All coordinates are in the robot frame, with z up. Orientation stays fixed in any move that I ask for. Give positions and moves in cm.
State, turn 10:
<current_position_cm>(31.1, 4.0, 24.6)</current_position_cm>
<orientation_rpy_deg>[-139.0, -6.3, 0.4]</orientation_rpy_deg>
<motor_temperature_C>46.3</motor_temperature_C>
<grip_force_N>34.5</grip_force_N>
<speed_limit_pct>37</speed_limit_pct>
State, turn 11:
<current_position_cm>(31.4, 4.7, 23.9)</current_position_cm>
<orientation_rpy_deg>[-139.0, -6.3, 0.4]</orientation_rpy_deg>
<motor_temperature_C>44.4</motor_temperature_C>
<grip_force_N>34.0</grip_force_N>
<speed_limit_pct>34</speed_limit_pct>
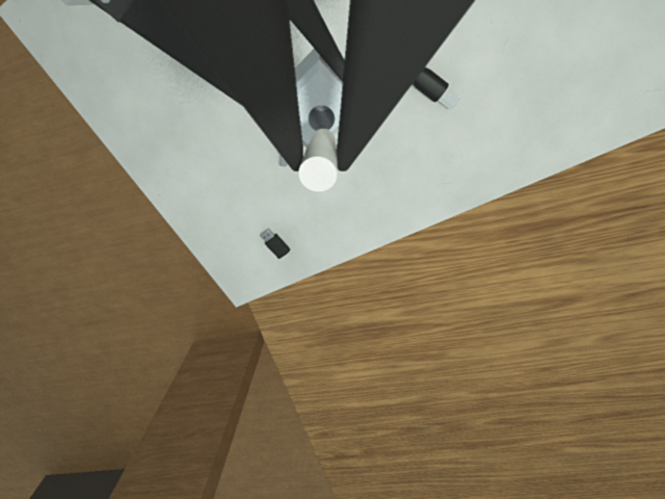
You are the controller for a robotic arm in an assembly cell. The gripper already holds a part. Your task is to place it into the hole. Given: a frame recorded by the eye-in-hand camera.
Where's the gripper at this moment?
(31.4, 4.7, 23.9)

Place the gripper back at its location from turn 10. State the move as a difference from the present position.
(-0.3, -0.7, 0.7)

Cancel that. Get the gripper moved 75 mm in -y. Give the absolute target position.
(31.4, -2.8, 23.9)

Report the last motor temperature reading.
44.4 C
